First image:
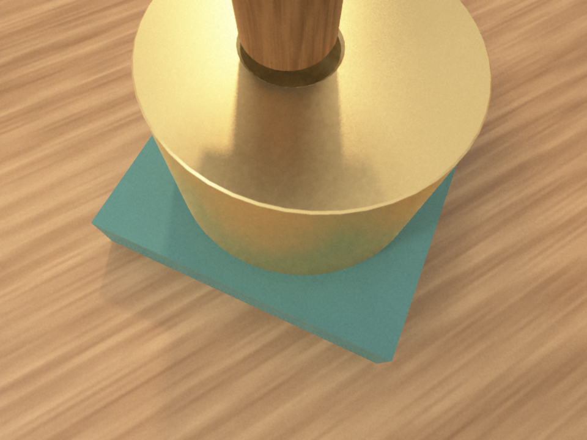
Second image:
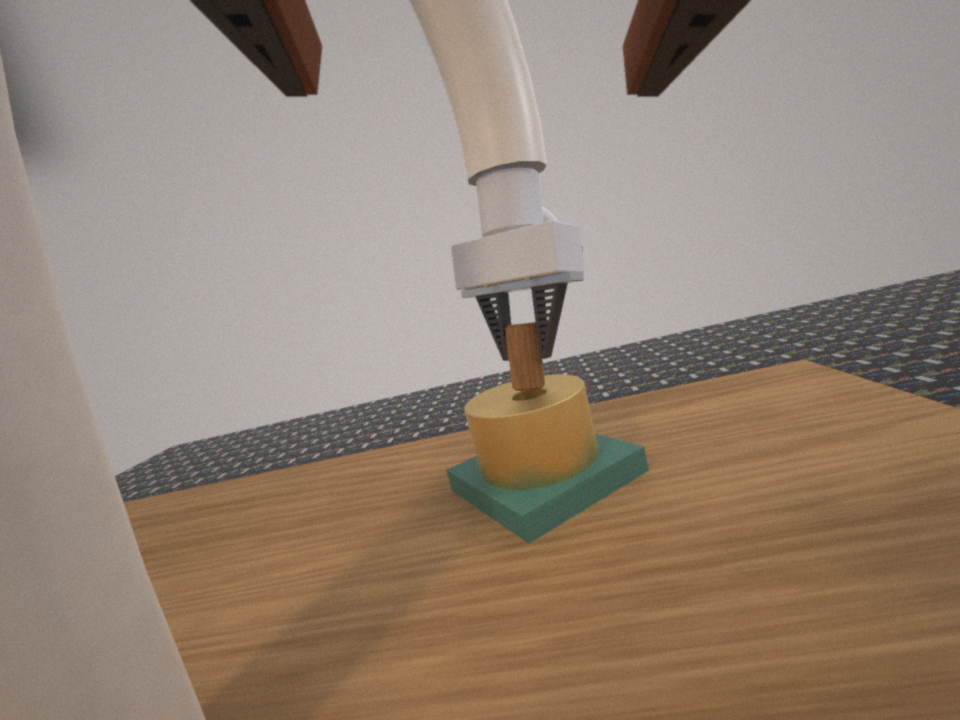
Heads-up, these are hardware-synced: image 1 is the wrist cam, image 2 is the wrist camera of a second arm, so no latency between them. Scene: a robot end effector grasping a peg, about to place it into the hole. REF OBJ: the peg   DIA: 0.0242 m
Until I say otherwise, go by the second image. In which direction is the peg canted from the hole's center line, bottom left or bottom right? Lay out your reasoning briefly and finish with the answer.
Bottom at (528, 388)
30 mm back along its center line: (524, 347)
If it were straight, that would be at (519, 349)
The difference has a component of 5.0 px right
At about 1.39 px/mm, that's 5.0 / 1.39 = 3.6 mm
Its upper end leans asin(3.6 / 30) = 7° that way, so its bottom points left
So: Left
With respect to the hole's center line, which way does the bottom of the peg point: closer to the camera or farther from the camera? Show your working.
If it were straight, the peg would be seen about 75° from end-on
It's seen about 81° from end-on
Its upper end leans 81 - 75 = 6° farther from the camera, so its bottom points closer to the camera
So: Closer
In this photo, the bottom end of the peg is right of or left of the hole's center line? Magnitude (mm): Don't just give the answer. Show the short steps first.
Bottom at (528, 388), hole at (528, 394)
Gap along the axis ≈ 4.1 mm
Pushed straight in, it lands at (530, 393)
Its miss has a component of 1.2 px right
Scale that way ≈ 1.37 px/mm
Offset = 1.2 / 1.37 = 0.9 mm
So: Right, 0.9 mm
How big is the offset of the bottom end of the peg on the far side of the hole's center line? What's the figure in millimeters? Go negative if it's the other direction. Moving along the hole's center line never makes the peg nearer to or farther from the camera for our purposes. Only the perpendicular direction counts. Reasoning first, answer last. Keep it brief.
The second image: bottom at (528, 388), hole at (528, 394)
The first image: bottom at (288, 31), hole at (290, 43)
Let g be the gap along the axis, d the offset away from the second image's camera, and s the offset to the right in the second image
s ≈ 0.9 mm
In the second image it looks 3.9 mm out along the axis: 0.96 g + 0.27 d = 3.9
In the first image it looks 2.6 mm out along the axis: 0.72 g - 0.57 d - 0.4 s = 2.6
Solving: g = 4.1 mm, d = 0.0 mm
So: 0.0
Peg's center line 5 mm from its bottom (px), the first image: (287, 17)
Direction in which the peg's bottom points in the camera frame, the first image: [0.00, 0.23, 0.97]
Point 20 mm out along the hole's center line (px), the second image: (522, 368)
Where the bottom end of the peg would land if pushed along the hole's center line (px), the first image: (287, 44)
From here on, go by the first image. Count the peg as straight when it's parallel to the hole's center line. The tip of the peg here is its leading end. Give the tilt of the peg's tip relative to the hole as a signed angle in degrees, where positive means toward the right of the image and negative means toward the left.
+2°
